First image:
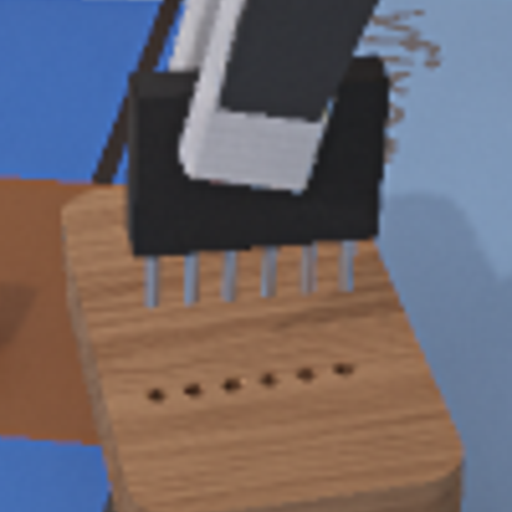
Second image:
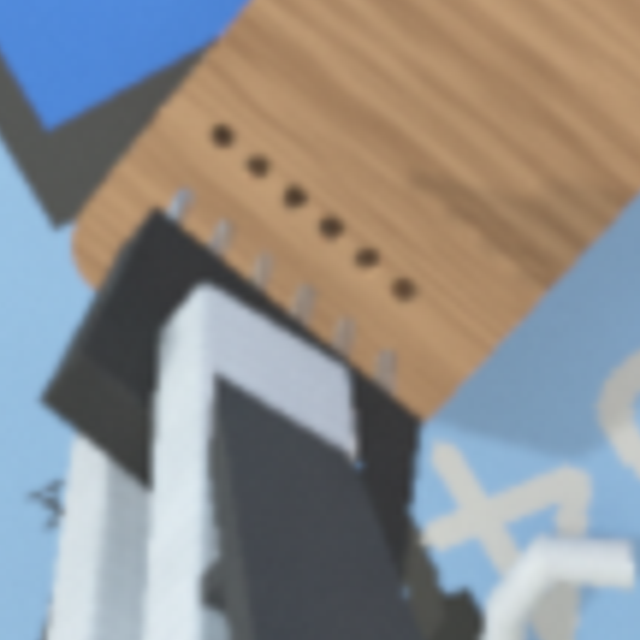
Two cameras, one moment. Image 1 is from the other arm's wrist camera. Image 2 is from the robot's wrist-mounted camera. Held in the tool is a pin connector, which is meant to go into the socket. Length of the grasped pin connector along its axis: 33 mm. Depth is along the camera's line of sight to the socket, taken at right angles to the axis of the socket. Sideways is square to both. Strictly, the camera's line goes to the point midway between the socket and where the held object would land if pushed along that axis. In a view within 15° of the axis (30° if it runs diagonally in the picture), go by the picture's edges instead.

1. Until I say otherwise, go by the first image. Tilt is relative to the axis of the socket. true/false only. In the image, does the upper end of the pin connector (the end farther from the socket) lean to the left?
false
